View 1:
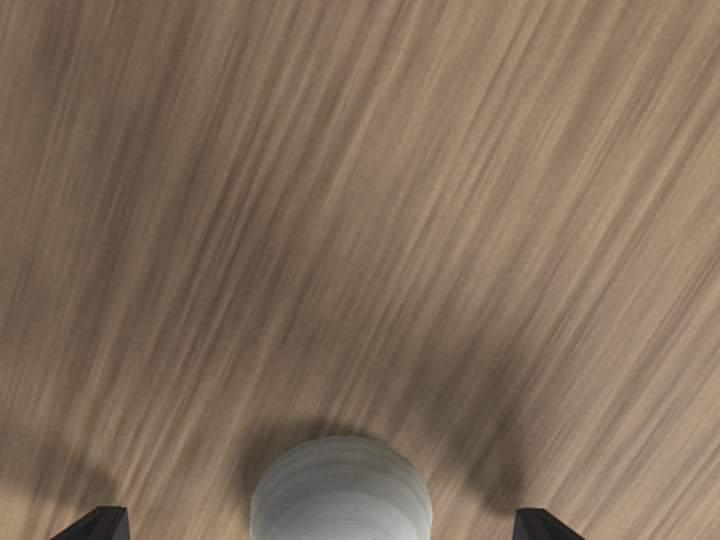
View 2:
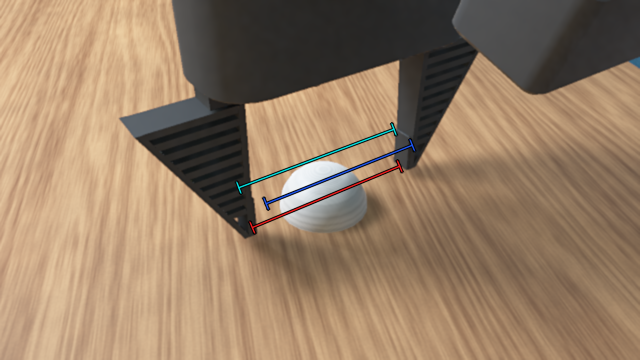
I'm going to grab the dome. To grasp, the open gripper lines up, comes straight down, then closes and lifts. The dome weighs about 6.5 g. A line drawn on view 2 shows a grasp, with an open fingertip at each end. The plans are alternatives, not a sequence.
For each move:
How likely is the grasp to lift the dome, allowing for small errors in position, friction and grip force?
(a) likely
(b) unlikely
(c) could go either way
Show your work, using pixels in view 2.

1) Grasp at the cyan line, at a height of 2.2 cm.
Open fingertips: (238, 187) and (393, 129)
Way in: clear.
Between the pads: nothing. They close 0.4 cm short of it.
Answer: b

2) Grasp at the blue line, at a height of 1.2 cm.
Open fingertips: (266, 203) and (412, 145)
Way in: clear.
The fingers overlap it by 0.6 cm from their tips.
They meet a corner or a slope.
That's too steep for friction to hold.
Answer: b
